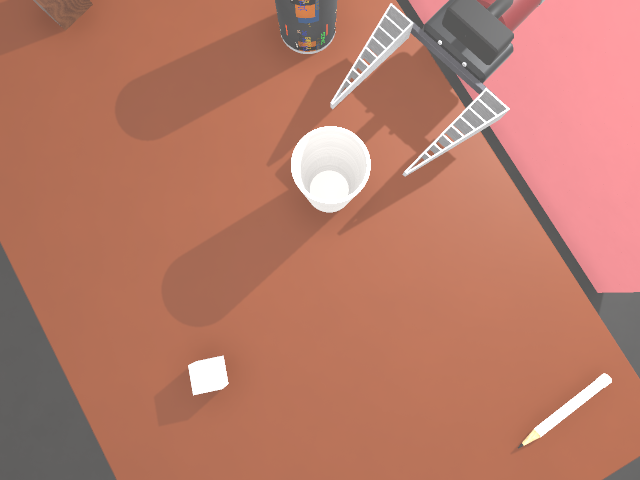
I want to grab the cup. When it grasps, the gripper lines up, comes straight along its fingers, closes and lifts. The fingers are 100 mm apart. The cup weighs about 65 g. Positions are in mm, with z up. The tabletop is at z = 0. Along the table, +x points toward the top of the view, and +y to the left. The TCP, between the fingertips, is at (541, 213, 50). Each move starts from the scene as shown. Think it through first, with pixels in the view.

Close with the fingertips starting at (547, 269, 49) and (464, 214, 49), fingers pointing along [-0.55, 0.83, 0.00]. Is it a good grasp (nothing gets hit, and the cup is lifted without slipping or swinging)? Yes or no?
Open fingertips: (312, 134) and (367, 214)
Their height above the table: 49 mm
Way in: clear.
The fingers overlap it by 19 mm from their tips.
Width at the pads: 56 mm
Once gripped, the pads press on it about 20° from head-on.
Weight: about 65 g
Center of mass: (329, 179)
The pads can hold that.
Answer: Yes

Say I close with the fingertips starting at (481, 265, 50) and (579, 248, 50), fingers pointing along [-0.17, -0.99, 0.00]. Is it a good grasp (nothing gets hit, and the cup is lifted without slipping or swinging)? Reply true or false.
Open fingertips: (316, 197) and (333, 104)
Their height above the table: 50 mm
Way in: a finger hits the cup at (304, 194).
Answer: false

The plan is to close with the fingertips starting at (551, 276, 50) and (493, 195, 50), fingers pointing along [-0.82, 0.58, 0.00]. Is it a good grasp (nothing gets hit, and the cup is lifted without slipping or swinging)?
Open fingertips: (306, 130) and (386, 185)
Their height above the table: 50 mm
Way in: clear.
The fingers overlap it by 3 mm from their tips.
They meet a corner or a slope.
That's too steep for friction to hold.
Answer: No

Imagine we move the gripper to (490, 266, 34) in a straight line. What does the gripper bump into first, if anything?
Path of the gripper's tip: (367, 139) to (316, 192)
Height above the table: 50 mm to 34 mm
Nothing is in the way.
Answer: Nothing

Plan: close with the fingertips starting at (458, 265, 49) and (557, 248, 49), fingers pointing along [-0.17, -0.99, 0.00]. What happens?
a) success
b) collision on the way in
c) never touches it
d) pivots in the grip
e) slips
Open fingertips: (317, 219) and (334, 125)
Their height above the table: 49 mm
Way in: clear.
The fingers overlap it by 26 mm from their tips.
Width at the pads: 60 mm
Once gripped, the pads press on it about 10° from head-on.
Weight: about 65 g
Center of mass: (329, 179)
The pads can hold that.
Answer: a
